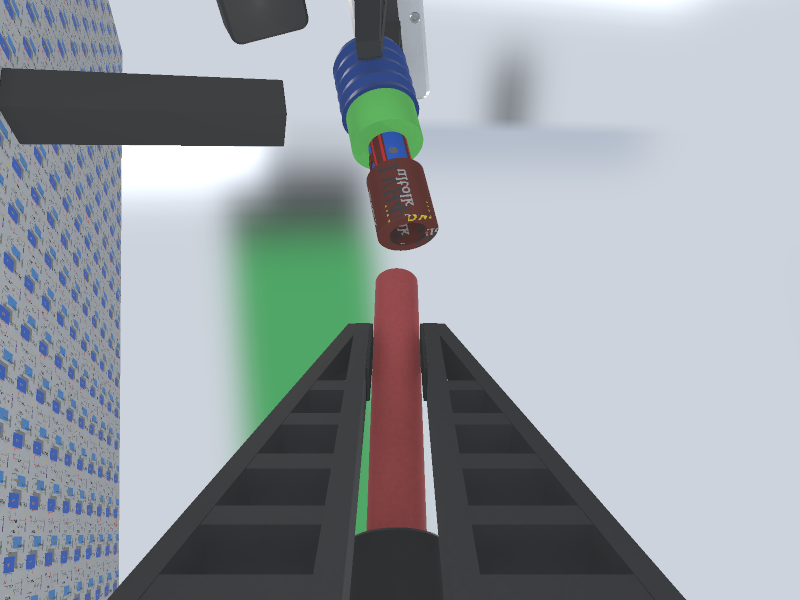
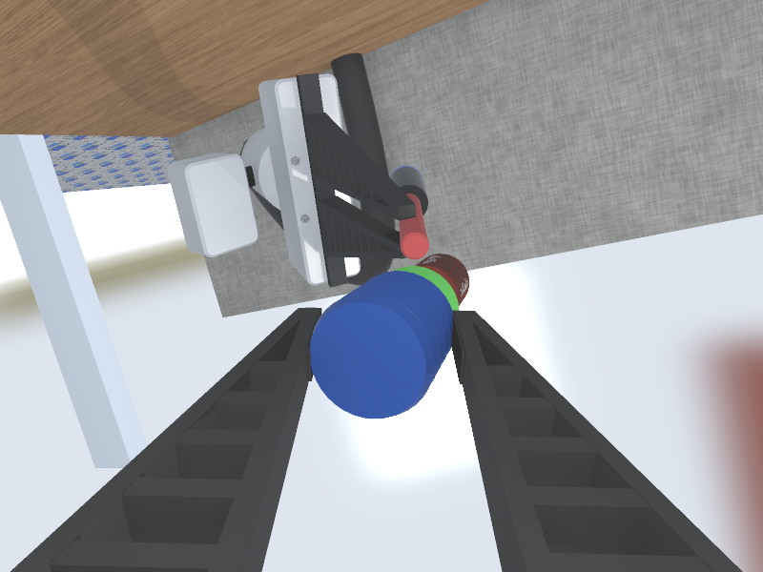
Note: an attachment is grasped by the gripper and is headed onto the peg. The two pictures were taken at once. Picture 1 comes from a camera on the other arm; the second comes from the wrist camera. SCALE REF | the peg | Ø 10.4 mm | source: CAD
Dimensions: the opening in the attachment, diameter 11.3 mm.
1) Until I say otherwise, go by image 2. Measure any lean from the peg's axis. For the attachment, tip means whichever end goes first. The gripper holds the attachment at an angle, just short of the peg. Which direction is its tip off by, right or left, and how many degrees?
Right, 15 degrees

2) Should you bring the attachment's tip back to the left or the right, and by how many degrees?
The left, 15°

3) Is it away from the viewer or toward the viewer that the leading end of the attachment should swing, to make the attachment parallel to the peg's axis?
Toward

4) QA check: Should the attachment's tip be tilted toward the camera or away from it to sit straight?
The tip should be tilted 12° toward the camera.

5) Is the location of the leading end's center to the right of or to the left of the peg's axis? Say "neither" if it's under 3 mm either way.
Right

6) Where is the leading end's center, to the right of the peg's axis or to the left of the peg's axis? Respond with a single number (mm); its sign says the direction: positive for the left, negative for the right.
-6.7

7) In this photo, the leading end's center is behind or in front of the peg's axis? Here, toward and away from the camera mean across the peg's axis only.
Behind

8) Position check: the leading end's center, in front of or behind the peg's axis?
Behind

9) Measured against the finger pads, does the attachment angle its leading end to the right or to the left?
Right
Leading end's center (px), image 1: (408, 234)
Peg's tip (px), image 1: (396, 280)
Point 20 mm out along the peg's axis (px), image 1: (396, 228)
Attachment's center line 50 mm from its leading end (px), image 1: (379, 109)
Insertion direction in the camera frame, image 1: [0.00, 0.73, -0.69]
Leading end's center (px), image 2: (441, 281)
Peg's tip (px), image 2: (414, 246)
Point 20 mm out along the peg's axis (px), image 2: (417, 266)
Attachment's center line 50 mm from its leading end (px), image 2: (397, 328)
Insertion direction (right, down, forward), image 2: [0.02, -0.38, 0.92]
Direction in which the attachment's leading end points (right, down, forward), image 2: [0.31, -0.22, 0.92]
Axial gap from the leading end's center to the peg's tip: 26.1 mm
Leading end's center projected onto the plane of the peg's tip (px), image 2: (435, 253)
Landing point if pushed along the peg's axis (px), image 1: (409, 300)

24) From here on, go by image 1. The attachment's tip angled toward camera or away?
away
